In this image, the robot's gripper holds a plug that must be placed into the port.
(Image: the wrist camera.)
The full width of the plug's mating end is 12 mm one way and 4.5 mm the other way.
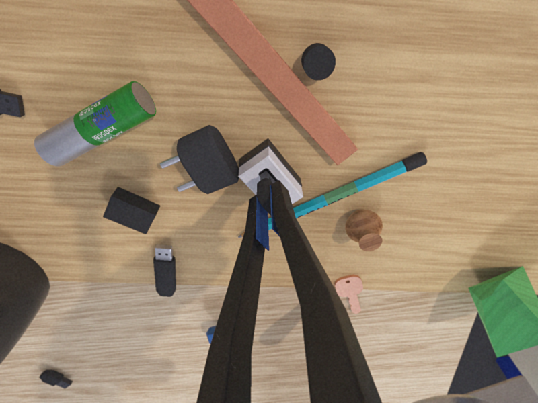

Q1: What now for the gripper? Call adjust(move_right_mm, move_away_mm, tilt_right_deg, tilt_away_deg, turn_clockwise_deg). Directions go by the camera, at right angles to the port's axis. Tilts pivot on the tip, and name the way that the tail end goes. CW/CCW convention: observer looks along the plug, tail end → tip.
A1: adjust(0.1, 0.2, 0, 0, 0)
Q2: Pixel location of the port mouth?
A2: (269, 178)
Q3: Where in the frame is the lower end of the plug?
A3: (269, 179)
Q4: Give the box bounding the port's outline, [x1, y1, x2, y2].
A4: [259, 169, 279, 188]
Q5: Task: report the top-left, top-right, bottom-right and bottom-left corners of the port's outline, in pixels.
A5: (259, 173), (266, 169), (279, 183), (272, 188)
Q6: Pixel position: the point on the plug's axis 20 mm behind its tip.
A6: (270, 197)
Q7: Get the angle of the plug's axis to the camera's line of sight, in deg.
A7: 29.0°
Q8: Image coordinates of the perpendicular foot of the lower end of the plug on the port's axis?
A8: (269, 179)
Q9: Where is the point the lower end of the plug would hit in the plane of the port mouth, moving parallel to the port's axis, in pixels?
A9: (269, 178)
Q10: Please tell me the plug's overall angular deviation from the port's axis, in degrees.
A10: 0.3°
